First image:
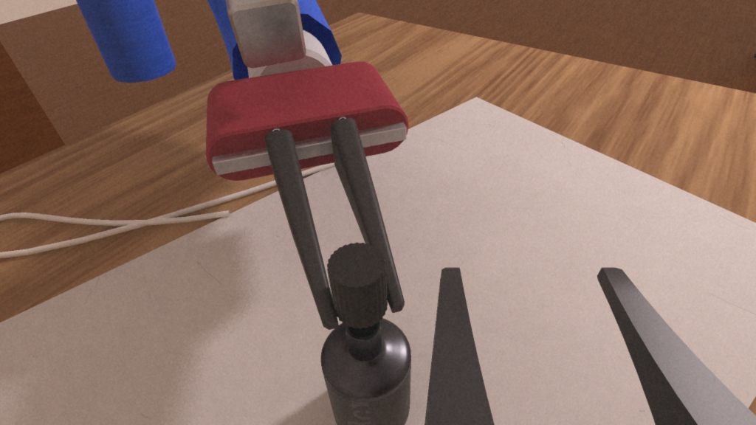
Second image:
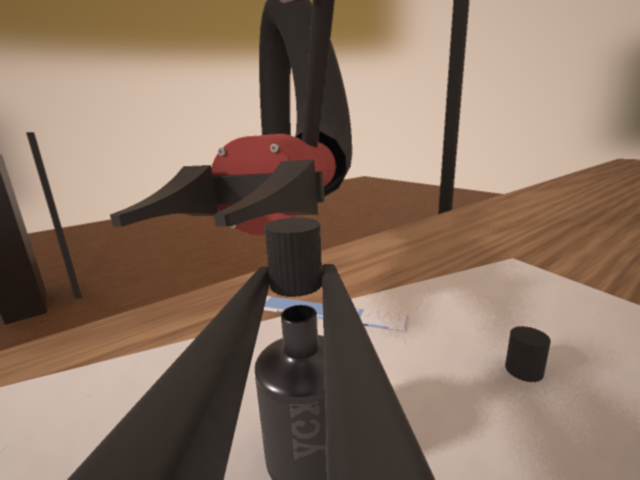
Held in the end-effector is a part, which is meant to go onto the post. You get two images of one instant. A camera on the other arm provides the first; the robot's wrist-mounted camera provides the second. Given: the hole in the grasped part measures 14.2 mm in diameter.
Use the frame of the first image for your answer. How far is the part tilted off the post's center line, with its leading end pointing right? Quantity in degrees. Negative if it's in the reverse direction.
0.0
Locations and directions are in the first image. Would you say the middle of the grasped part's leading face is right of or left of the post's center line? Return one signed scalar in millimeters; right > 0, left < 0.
0.2
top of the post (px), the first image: (362, 324)
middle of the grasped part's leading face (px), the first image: (360, 305)
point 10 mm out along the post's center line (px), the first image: (360, 308)
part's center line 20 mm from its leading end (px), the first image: (357, 269)
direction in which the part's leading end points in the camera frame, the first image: [0.04, 0.74, 0.67]
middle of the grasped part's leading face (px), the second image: (296, 284)
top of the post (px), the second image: (298, 313)
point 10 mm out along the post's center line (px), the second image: (297, 289)
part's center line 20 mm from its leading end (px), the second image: (292, 232)
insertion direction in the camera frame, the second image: [0.04, 0.95, 0.32]
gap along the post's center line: 12.0 mm
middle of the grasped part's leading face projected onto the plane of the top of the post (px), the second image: (298, 313)
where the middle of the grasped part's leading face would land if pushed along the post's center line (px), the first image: (363, 324)
